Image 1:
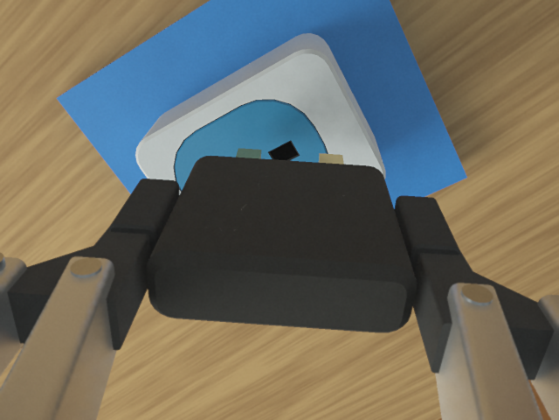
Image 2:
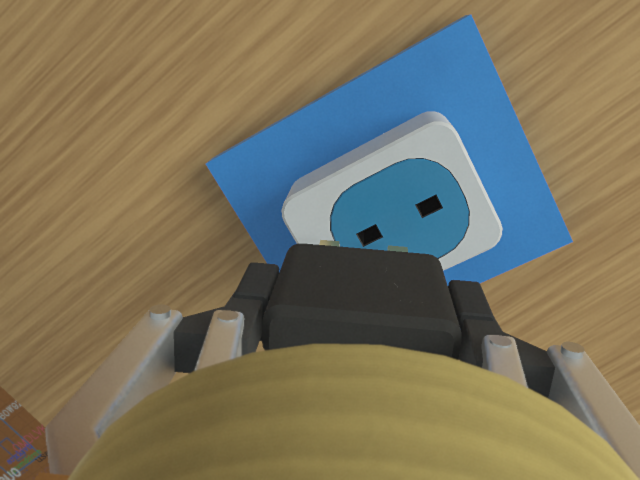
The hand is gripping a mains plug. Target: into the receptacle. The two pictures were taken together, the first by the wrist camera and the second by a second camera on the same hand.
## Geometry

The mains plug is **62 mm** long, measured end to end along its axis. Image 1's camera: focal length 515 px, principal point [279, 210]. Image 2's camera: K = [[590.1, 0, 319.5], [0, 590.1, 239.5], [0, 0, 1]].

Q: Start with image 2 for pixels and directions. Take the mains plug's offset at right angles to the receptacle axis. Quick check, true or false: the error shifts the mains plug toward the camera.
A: False
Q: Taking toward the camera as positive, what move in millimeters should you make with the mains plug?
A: 6.3 mm
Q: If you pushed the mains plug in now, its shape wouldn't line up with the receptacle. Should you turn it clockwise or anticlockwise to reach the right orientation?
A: Turn it anticlockwise.
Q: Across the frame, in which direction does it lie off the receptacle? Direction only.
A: left
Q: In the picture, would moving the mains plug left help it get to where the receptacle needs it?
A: No
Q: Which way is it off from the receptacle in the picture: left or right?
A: Left
